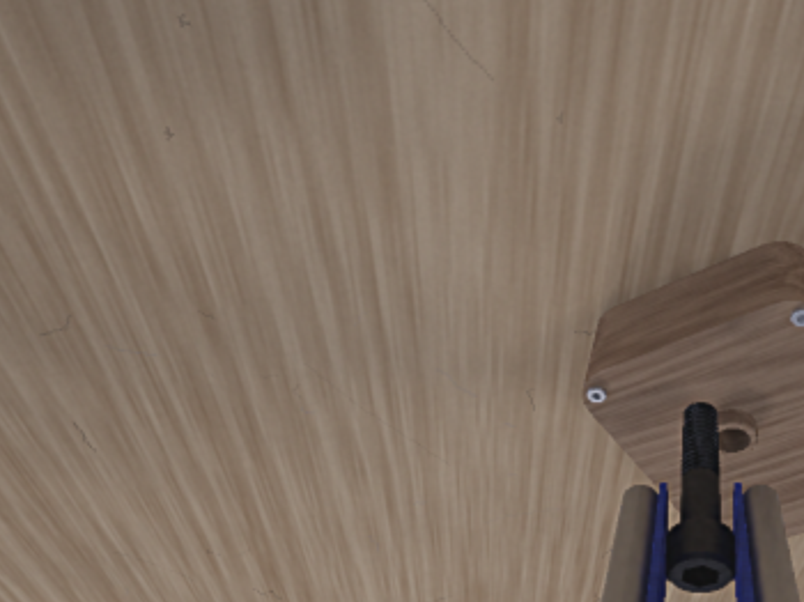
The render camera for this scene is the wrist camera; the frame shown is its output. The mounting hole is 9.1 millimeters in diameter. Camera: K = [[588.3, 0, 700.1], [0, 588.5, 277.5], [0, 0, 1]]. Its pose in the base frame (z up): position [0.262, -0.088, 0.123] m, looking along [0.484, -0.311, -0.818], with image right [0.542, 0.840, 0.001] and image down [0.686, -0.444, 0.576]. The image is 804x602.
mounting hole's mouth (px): (732, 440)
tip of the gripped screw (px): (700, 413)
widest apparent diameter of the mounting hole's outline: 37 px
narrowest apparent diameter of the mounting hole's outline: 25 px
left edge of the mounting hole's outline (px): (713, 441)
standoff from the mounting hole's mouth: 4.8 mm
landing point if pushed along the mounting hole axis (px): (700, 397)
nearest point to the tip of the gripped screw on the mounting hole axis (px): (733, 457)

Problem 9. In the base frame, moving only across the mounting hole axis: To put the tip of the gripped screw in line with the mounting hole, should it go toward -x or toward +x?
+x

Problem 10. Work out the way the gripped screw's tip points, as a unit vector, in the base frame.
[0.02, -0.01, -1.00]

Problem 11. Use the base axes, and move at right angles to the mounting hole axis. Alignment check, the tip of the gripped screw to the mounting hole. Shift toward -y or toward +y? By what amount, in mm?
1.7 mm -y

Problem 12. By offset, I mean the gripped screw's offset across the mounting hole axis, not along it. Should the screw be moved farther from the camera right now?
Yes

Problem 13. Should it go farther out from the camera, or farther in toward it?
Farther out from the camera, 15.3 mm.

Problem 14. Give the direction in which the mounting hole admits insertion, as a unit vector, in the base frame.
[0.00, 0.00, -1.00]

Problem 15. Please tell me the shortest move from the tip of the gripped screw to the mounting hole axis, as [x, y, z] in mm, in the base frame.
[16.8, -1.7, 0.0]
